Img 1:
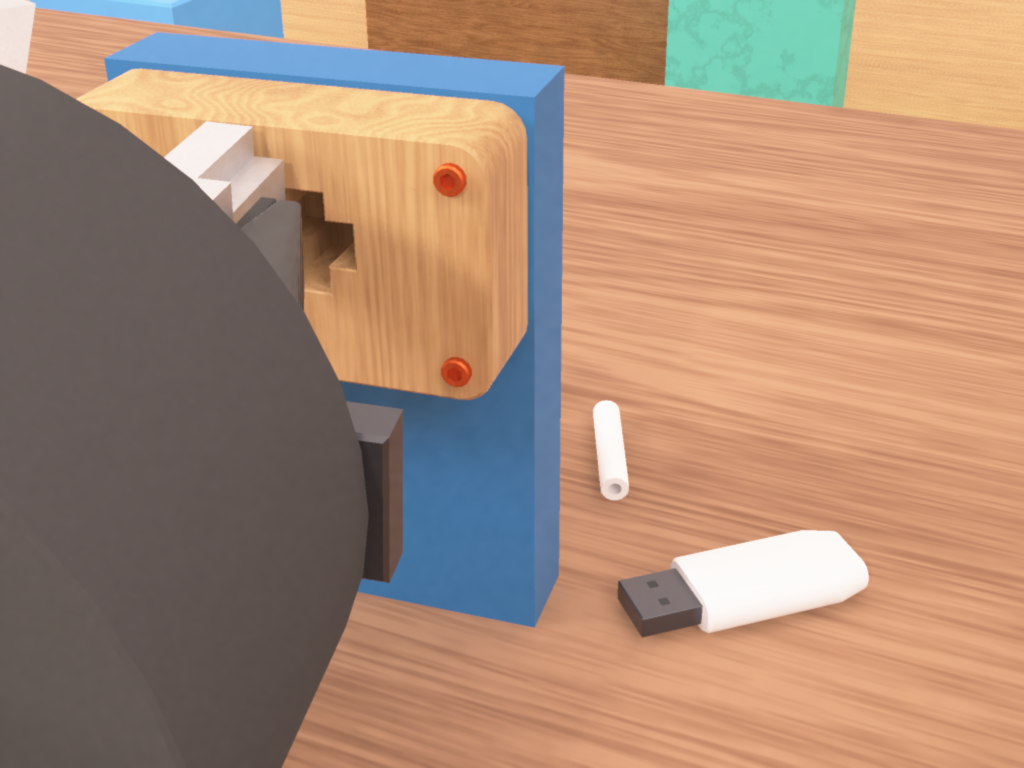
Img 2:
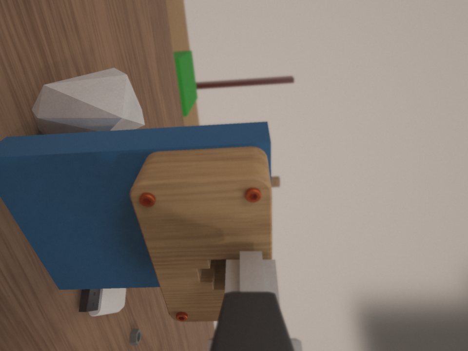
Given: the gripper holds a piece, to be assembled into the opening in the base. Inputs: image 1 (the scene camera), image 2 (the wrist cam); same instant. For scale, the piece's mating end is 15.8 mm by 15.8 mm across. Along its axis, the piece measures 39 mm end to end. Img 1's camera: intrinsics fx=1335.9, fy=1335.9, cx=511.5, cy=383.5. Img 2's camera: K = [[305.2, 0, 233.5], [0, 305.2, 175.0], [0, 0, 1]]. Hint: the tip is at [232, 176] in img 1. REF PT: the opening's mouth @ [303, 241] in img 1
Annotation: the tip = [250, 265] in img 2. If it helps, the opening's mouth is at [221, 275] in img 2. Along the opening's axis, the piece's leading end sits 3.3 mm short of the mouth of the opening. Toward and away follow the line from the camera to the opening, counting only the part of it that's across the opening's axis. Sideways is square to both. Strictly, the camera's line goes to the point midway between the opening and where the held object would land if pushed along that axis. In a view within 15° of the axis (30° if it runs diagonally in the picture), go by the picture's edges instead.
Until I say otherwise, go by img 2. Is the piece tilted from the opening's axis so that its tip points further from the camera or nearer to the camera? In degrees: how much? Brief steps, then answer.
If it were straight, the piece would be seen about 50° from end-on
It's seen about 57° from end-on
Its back end leans 57 - 50 = 7° further from the camera, so its tip points nearer to the camera
Answer: 7° nearer

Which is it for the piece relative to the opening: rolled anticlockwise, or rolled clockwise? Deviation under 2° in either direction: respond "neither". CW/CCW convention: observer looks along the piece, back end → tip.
Clockwise

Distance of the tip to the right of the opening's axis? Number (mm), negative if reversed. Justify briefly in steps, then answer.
Tip at [250, 265], opening at [221, 275]
Gap along the axis ≈ 3.3 mm
Pushed straight in, it lands at [250, 257]
Its miss has a component of 28.5 px to the right
Scale that way ≈ 2.88 px/mm
Offset = 28.5 / 2.88 = 9.9 mm
Answer: 9.9

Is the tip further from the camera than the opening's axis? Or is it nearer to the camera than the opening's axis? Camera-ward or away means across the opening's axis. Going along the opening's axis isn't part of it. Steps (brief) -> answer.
Img 2: tip at [250, 265], opening at [221, 275]
Img 1: tip at [232, 176], opening at [303, 241]
Let g be the gap along the axis, d the offset away from img 2's camera, and s the offset to the right in img 2
s ≈ 9.9 mm
In img 2 it looks -3.6 mm out along the axis: 0.79 g + 0.61 d - 0.03 s = -3.6
In img 1 it looks 1.2 mm out along the axis: 0.58 g - 0.54 d - 0.61 s = 1.2
Solving: g = 3.4 mm, d = -9.8 mm
Answer: Nearer
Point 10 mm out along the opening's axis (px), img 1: [273, 268]
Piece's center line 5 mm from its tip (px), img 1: [219, 188]
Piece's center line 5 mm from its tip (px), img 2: [250, 279]
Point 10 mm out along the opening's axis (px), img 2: [219, 300]
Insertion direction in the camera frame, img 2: [0.02, -0.56, 0.83]
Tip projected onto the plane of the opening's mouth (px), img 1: [243, 168]

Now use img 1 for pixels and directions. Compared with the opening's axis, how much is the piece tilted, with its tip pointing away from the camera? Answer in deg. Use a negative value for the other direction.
5
